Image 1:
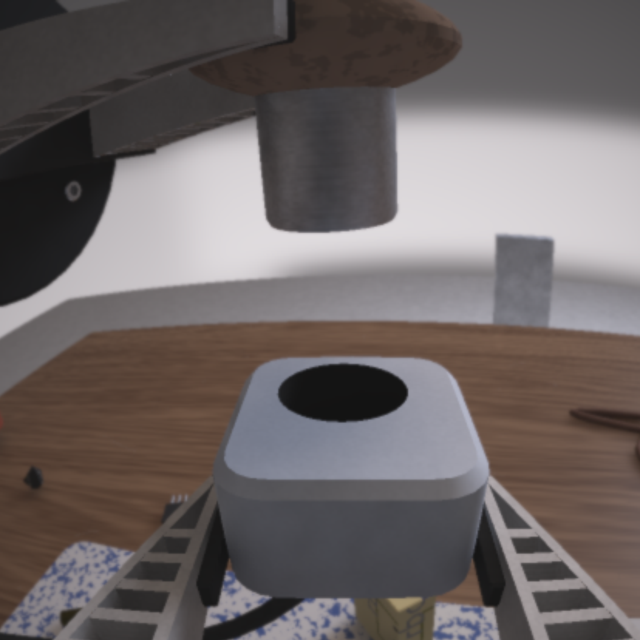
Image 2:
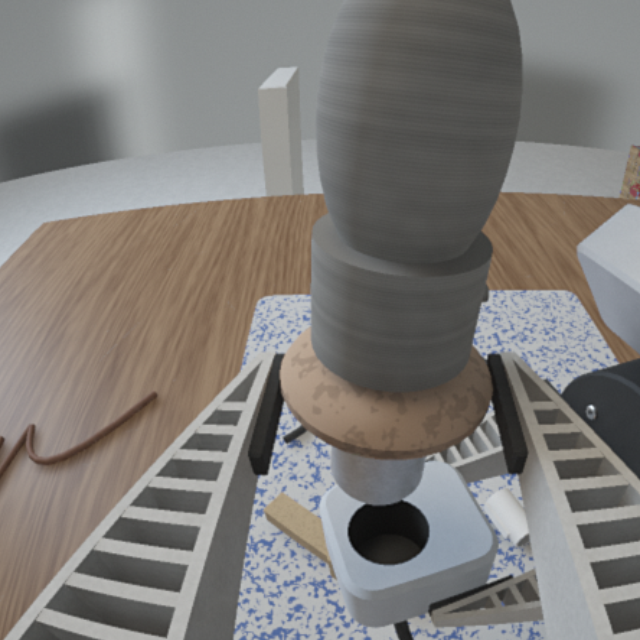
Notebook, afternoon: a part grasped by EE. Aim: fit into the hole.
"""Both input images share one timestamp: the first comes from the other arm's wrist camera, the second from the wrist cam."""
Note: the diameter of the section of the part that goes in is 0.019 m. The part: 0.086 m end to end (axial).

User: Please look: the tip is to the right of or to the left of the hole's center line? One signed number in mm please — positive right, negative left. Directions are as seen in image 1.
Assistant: -1
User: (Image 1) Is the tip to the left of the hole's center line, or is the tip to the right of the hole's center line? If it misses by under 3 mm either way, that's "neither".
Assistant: neither
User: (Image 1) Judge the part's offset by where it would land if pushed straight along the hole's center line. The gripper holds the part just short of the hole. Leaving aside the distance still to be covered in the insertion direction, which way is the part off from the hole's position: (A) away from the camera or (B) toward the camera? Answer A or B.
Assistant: A
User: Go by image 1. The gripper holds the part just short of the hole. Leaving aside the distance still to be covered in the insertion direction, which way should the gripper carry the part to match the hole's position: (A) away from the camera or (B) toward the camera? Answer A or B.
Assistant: B
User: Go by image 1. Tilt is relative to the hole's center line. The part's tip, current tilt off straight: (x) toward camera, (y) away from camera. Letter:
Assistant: y
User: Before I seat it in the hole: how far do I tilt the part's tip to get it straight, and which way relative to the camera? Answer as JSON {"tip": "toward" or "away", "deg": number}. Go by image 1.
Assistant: {"tip": "toward", "deg": 5}
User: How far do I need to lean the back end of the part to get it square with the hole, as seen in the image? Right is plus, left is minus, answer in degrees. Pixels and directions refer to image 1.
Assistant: 2°
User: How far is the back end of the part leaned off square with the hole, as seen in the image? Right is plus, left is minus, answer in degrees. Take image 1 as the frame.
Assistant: -2°
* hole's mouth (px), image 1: (343, 389)
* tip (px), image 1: (332, 218)
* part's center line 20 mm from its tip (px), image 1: (324, 83)
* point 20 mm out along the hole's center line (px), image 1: (342, 266)
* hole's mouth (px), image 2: (388, 530)
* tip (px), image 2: (376, 469)
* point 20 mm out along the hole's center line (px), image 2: (388, 481)
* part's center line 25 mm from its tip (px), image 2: (386, 377)
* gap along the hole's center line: 27 mm
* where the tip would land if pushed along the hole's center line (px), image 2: (379, 537)
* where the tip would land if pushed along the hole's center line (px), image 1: (334, 381)
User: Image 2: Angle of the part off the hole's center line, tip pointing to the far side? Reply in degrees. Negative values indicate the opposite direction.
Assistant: 1
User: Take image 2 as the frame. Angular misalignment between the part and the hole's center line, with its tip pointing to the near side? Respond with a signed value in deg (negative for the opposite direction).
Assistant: -1
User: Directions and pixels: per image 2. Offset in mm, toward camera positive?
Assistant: 2 mm
